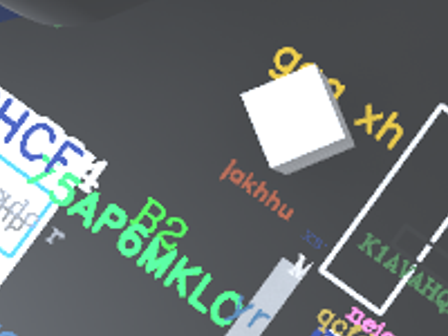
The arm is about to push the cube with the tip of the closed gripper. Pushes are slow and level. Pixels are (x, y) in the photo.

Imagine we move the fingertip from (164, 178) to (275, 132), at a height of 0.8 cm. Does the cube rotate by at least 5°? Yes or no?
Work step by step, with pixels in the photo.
In the photo, it goes mostly right.
The center of mass is at (300, 121).
The push's line passes through the center of mass.
Pushing right, through the center of mass, slides it with almost no turn.
Answer: No
